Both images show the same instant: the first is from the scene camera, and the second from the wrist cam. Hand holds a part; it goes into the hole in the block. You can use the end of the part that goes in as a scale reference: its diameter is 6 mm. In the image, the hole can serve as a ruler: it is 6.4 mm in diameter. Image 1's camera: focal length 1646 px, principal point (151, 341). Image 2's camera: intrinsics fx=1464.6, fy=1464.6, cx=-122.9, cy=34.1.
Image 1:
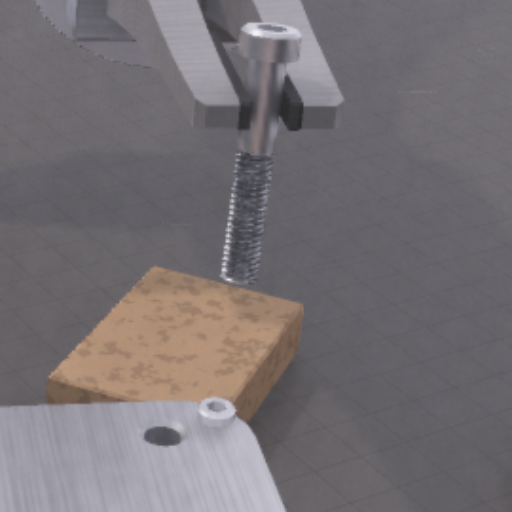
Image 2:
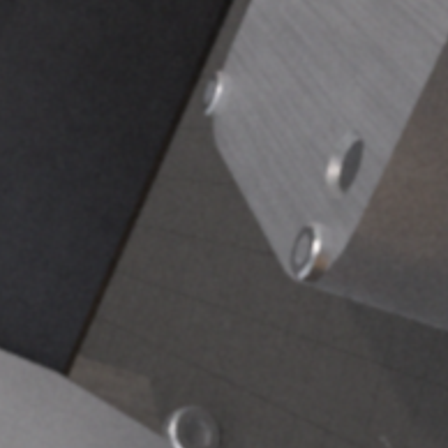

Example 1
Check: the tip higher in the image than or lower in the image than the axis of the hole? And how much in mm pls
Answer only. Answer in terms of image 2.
10 mm lower

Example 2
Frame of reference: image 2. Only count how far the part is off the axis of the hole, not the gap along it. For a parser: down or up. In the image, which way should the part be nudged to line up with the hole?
up

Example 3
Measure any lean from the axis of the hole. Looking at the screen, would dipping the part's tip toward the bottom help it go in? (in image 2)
Yes

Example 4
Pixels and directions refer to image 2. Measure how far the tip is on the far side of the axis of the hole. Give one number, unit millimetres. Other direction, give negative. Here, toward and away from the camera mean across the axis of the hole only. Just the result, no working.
2

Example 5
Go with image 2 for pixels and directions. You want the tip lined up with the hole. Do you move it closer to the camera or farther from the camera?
Closer

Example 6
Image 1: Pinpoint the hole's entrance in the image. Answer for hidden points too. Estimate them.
(163, 432)

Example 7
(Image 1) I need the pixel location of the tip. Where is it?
(238, 278)

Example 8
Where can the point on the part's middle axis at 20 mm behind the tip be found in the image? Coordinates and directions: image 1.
(254, 158)

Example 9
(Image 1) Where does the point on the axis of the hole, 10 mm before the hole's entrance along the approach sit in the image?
(167, 381)

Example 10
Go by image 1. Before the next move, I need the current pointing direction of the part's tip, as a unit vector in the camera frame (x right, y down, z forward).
[-0.10, 0.92, 0.37]

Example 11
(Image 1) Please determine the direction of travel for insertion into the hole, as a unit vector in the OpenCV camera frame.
[-0.07, 0.86, 0.50]

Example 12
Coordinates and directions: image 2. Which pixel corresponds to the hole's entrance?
(344, 163)

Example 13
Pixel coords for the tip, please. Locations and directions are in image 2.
(77, 171)

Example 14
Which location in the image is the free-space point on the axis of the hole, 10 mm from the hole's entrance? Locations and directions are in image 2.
(262, 136)

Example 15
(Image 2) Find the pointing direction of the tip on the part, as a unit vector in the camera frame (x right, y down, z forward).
[0.96, 0.22, 0.19]

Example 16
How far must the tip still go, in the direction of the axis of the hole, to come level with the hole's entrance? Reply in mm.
28 mm

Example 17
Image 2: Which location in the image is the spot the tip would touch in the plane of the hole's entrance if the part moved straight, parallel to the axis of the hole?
(309, 247)

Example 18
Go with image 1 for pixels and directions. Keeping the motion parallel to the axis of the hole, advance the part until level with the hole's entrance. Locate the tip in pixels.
(222, 426)

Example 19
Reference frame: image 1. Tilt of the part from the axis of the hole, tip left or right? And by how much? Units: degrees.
1.5° left
